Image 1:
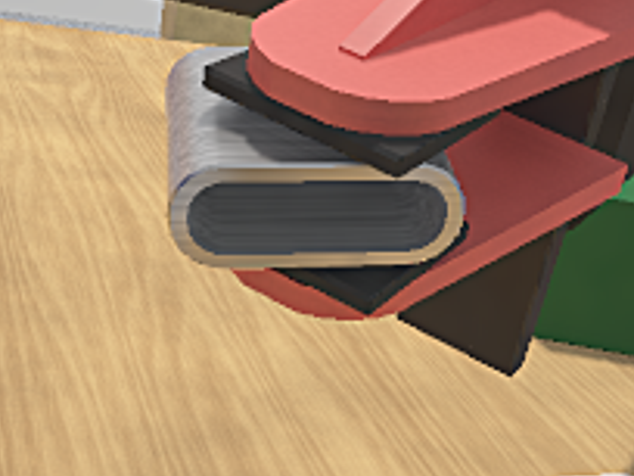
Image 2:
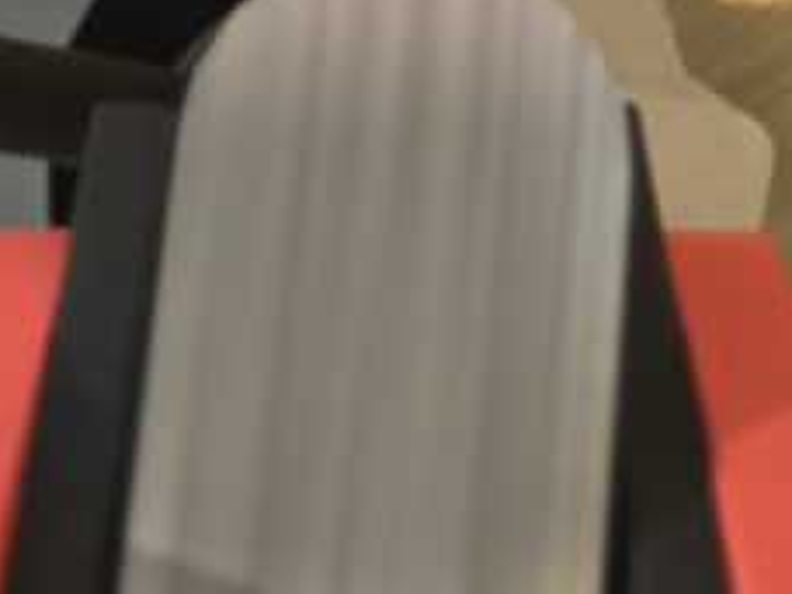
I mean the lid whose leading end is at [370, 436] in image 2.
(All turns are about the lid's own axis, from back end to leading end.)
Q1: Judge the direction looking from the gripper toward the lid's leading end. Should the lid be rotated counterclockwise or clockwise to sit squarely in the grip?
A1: Counterclockwise

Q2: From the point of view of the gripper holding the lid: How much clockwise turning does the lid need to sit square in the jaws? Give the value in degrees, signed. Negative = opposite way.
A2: -6

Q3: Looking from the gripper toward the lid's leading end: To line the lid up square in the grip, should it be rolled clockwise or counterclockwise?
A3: Counterclockwise
